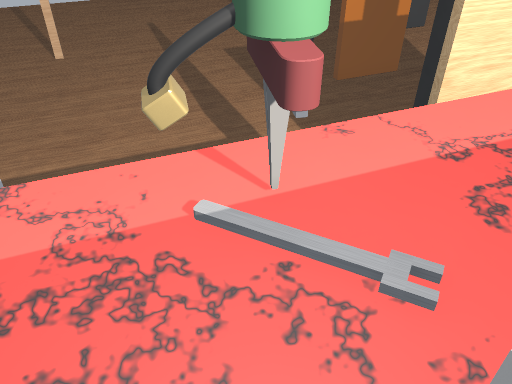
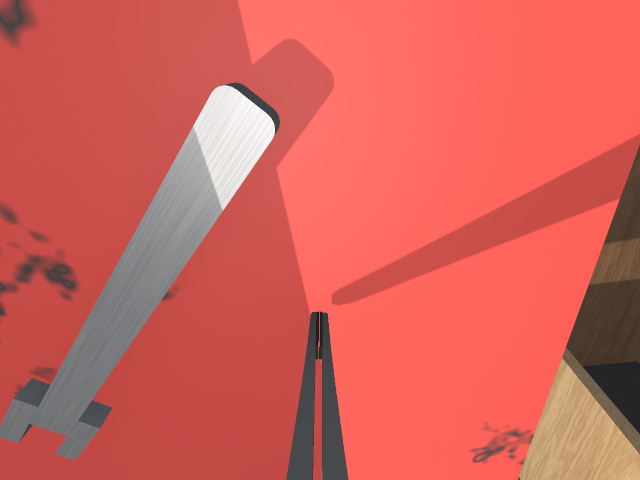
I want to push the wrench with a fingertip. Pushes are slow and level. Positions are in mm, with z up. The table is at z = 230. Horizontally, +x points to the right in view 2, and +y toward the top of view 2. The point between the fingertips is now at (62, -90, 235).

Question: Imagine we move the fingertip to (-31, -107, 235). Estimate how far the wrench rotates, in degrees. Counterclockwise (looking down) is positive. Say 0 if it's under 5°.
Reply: 0

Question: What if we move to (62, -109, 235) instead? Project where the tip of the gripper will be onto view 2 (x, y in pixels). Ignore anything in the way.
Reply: (319, 351)

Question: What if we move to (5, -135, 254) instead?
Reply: (176, 435)

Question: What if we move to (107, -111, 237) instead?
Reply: (431, 360)

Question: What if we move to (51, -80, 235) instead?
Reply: (288, 295)

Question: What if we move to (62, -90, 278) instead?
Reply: (318, 441)
